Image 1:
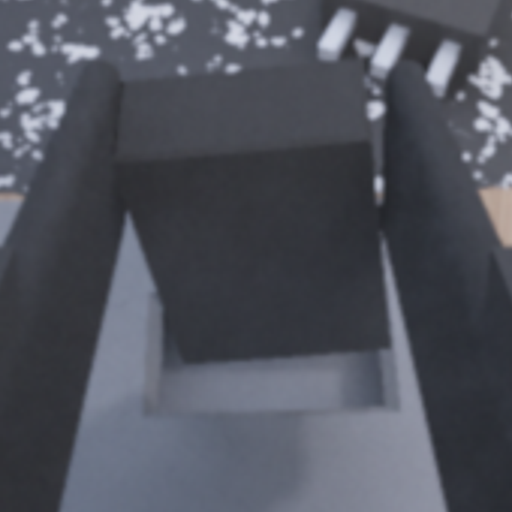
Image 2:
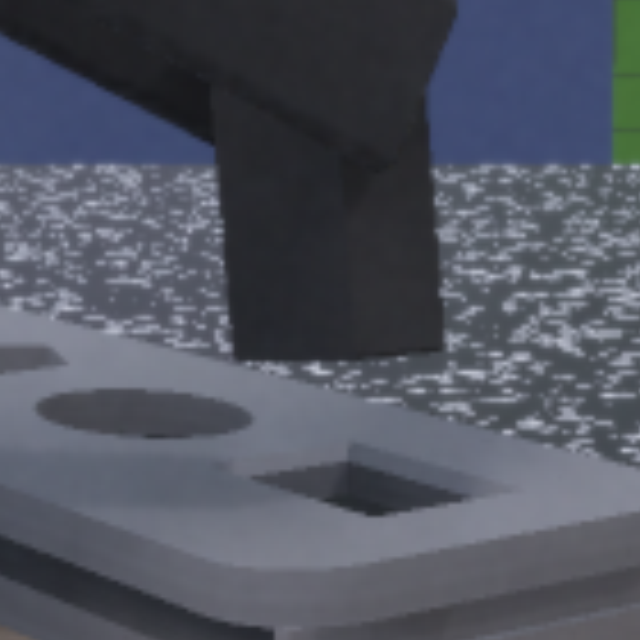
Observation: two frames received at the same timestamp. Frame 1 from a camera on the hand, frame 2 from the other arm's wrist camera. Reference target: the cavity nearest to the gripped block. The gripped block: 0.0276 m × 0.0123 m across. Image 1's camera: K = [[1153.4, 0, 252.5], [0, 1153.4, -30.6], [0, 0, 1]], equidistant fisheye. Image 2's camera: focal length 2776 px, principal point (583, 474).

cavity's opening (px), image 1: (270, 351)
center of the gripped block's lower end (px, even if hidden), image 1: (286, 322)
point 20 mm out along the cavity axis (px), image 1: (272, 278)
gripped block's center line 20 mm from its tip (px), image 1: (267, 235)
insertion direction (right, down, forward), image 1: [0.00, 0.75, 0.66]
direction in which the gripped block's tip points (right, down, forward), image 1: [0.14, 0.76, 0.63]
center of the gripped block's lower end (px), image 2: (337, 356)
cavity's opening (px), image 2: (360, 476)
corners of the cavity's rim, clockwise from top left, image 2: (225, 464), (345, 445), (501, 489), (377, 512)
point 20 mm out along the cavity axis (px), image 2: (356, 312)
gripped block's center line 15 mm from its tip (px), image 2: (326, 229)
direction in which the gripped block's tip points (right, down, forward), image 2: [0.07, 0.99, 0.09]
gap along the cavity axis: 1.54 cm
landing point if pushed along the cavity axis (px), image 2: (340, 484)
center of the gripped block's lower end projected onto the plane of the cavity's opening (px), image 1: (284, 375)
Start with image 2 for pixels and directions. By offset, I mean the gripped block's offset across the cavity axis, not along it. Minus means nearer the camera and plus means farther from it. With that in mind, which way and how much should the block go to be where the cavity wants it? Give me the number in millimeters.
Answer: +3.9 mm
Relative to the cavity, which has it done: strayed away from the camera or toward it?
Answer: toward
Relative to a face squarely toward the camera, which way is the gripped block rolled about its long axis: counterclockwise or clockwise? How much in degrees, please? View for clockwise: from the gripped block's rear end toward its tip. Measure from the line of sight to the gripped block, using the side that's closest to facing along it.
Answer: 32 deg counterclockwise
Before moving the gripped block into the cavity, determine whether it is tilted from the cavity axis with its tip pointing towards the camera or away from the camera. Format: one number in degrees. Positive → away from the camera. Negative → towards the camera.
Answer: -8
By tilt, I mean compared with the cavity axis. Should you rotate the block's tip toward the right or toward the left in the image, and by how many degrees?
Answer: Toward the left, 3°
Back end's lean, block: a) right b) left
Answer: b
